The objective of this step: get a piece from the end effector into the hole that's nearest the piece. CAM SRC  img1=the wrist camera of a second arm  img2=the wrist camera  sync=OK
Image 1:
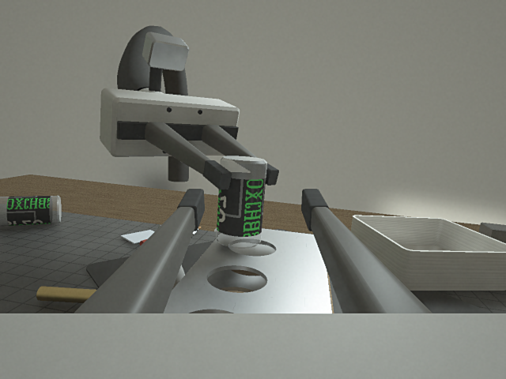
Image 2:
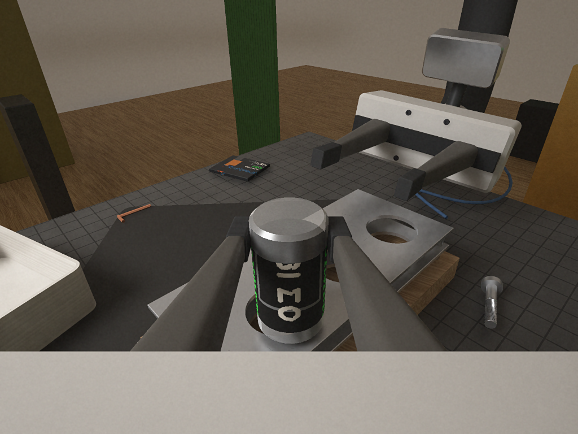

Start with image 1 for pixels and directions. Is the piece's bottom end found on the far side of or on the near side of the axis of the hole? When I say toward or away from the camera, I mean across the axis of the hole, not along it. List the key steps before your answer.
Image 1: leading end at (238, 241), hole at (252, 246)
Image 2: leading end at (290, 318), hole at (278, 309)
Let g be the gap along the axis, d the offset away from image 1's camera, and s the offset to the right in image 1
s ≈ -11.8 mm
In image 1 it looks 3.6 mm out along the axis: 0.94 g + 0.35 d + 0.01 s = 3.6
In image 2 it looks -5.7 mm out along the axis: 0.69 g - 0.55 d + 0.47 s = -5.7
Solving: g = 2.6 mm, d = 3.6 mm
Answer: far side
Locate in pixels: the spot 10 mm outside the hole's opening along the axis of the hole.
(253, 235)
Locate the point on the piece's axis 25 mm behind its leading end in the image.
(240, 212)
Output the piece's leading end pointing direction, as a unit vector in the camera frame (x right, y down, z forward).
[-0.07, 0.98, 0.19]
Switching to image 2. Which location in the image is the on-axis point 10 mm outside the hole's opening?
(277, 296)
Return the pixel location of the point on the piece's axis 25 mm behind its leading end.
(290, 285)
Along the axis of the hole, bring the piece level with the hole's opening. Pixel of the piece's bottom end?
(290, 322)
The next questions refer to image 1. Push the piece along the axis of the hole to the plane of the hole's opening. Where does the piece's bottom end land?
(238, 244)
